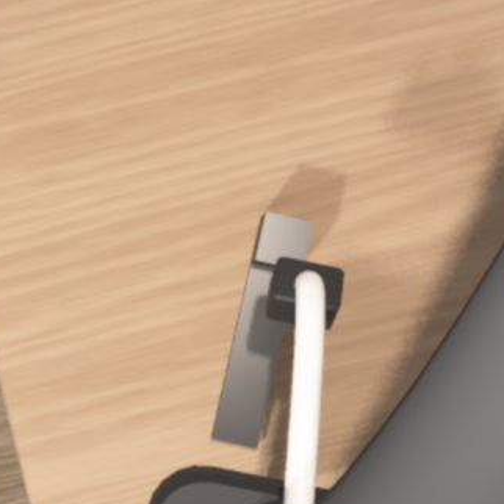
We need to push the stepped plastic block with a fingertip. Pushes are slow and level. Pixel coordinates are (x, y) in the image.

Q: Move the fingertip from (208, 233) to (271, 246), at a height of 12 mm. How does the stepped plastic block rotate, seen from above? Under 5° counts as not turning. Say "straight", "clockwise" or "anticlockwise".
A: clockwise
